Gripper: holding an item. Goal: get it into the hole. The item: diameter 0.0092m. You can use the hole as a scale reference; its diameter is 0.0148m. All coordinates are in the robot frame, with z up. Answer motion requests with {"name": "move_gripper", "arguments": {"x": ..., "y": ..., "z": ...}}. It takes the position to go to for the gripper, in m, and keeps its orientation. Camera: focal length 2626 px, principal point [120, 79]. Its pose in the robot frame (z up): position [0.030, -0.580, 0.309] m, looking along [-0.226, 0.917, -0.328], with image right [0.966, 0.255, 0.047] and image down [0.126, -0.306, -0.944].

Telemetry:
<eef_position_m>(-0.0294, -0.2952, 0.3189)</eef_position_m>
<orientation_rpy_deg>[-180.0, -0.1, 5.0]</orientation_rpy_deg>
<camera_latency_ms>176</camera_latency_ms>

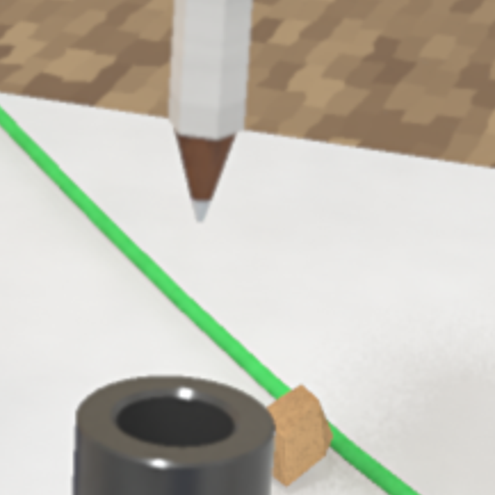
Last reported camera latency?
176 ms

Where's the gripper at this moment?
(-0.0294, -0.2952, 0.3189)

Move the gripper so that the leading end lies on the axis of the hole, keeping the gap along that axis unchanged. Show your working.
Now at (-0.0294, -0.2952, 0.3189)
Move by (-0.0019, 0.0016, 0.0000)
x: -0.0294 - 0.0019 = -0.0313
y: -0.2952 + 0.0016 = -0.2936
z: 0.3189 + 0.0000 = 0.3189
=> {"name": "move_gripper", "arguments": {"x": -0.0313, "y": -0.2936, "z": 0.3189}}
